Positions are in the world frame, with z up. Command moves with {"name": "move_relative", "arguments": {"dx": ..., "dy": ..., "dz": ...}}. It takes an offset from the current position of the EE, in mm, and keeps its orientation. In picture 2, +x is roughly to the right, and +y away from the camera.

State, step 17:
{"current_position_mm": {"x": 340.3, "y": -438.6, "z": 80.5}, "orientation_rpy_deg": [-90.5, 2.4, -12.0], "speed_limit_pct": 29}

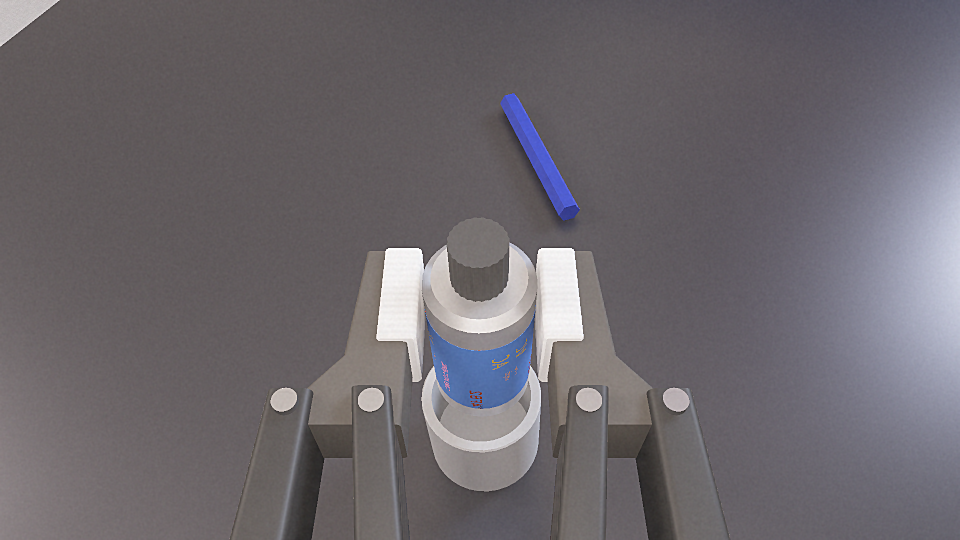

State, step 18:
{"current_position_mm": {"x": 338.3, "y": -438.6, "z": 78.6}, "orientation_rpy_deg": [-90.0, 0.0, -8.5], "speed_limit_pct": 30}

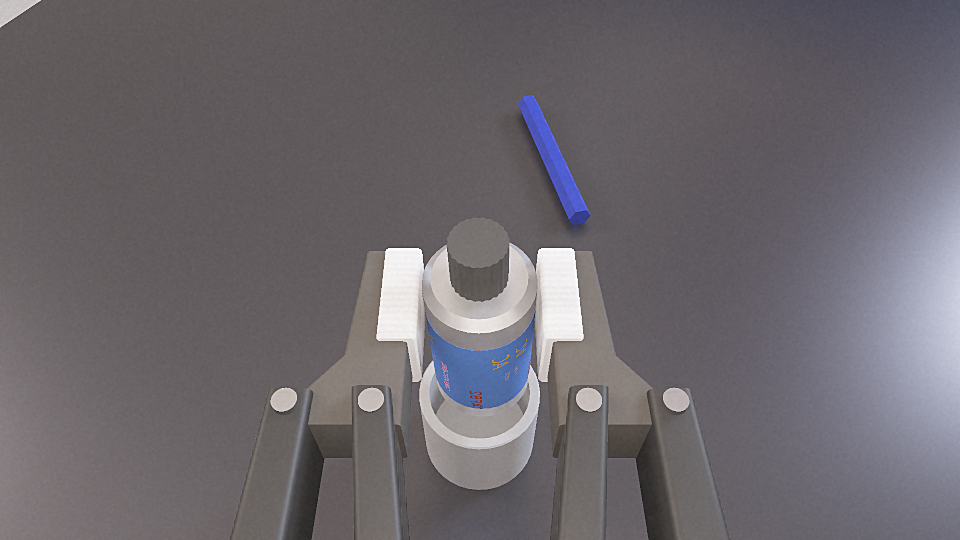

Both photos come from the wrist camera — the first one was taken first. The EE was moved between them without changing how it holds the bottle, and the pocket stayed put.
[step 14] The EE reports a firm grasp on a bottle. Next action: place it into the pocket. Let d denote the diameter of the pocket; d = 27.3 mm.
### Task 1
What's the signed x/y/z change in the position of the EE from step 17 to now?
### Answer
{"x": -2.0, "y": 0.0, "z": -1.9}
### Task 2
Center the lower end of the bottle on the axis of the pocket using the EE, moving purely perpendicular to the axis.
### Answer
{"name": "move_relative", "arguments": {"dx": -0.9, "dy": -0.6, "dz": 0.0}}
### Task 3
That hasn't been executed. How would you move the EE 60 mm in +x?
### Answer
{"name": "move_relative", "arguments": {"dx": 60.0, "dy": 0.0, "dz": 0.0}}
